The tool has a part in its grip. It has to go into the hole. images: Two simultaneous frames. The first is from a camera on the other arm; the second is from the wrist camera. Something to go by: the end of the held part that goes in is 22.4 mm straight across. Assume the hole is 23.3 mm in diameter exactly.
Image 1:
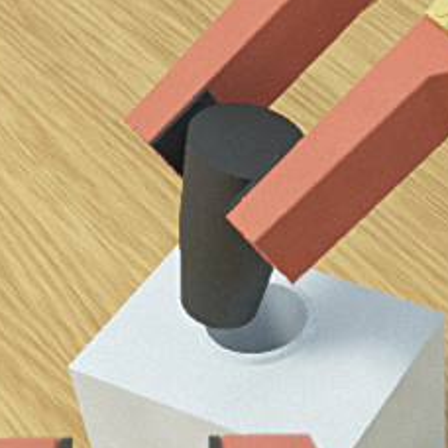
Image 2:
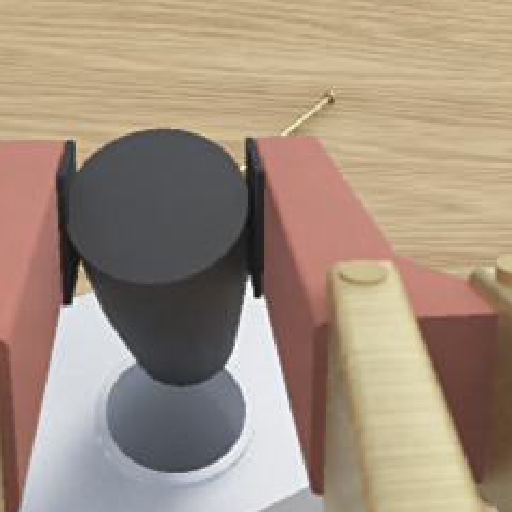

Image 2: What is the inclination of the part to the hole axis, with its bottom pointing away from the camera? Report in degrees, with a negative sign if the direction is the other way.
+12.4
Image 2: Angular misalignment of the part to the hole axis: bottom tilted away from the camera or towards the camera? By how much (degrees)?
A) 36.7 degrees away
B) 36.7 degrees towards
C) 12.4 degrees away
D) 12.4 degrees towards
C
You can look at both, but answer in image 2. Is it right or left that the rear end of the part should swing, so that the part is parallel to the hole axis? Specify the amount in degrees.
Right, 7.2 degrees
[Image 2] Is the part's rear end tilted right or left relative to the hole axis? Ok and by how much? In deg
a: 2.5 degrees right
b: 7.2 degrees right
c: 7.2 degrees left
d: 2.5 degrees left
c
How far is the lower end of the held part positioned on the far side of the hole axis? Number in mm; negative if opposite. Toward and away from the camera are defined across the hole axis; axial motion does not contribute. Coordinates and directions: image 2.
+8.0
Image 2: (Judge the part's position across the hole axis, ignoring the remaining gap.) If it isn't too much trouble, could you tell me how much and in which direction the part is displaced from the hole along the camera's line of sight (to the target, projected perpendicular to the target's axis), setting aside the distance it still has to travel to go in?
8.0 mm away from the camera
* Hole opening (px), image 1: (255, 316)
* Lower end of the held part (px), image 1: (219, 301)
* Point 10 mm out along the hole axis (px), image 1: (251, 283)
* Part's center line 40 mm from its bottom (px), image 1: (246, 155)
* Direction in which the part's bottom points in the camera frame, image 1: [-0.21, 0.63, 0.74]
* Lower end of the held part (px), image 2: (184, 337)
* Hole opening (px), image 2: (176, 409)
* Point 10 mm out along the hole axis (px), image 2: (180, 375)
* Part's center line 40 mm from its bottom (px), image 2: (160, 216)
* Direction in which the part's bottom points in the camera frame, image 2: [-0.04, 0.56, 0.83]
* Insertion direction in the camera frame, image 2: [-0.16, 0.71, 0.68]
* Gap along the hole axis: 9.0 mm
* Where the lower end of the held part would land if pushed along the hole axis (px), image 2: (180, 368)
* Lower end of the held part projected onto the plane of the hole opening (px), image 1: (224, 331)
